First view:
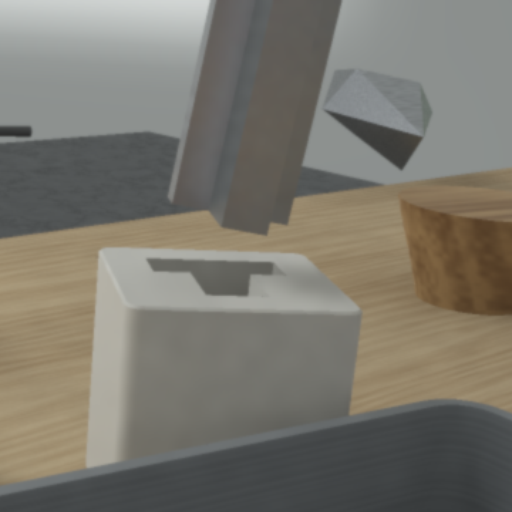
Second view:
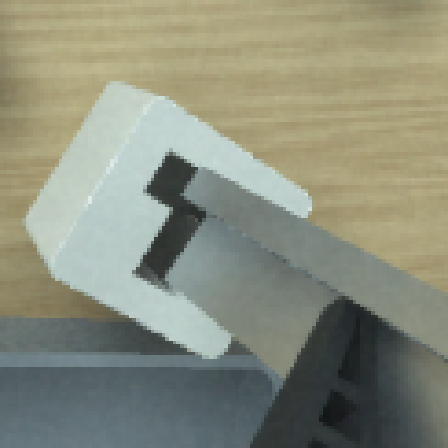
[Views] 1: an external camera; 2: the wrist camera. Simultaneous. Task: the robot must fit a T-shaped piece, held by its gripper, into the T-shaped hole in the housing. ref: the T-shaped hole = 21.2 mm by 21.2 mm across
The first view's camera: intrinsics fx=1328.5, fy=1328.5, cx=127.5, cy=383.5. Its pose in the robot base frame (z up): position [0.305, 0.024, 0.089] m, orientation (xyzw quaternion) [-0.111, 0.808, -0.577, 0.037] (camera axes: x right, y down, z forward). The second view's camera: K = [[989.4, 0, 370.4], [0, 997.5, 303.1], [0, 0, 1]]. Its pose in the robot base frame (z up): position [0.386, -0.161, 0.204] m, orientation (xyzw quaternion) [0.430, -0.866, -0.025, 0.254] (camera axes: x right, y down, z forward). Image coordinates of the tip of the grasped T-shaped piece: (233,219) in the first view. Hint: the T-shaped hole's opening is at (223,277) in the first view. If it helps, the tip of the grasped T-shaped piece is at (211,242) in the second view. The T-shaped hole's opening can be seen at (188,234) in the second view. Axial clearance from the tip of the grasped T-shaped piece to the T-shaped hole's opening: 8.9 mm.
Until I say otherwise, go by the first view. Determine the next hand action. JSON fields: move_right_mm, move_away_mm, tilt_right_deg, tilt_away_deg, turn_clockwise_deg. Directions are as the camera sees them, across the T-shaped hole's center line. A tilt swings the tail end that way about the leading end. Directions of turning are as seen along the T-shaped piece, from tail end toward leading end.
{"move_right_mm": -0.8, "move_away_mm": -1.5, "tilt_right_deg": -7, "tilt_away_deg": -3, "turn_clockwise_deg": -3}
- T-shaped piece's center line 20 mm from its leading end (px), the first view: (263,88)
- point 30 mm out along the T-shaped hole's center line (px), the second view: (240,276)
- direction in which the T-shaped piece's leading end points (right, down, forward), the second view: [-0.52, -0.31, 0.79]
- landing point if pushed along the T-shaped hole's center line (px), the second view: (197,231)
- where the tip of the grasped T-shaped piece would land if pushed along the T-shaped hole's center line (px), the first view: (228,275)
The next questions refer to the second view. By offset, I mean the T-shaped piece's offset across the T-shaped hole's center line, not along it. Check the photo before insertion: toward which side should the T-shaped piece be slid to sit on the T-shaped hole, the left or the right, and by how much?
The left, 1.6 mm
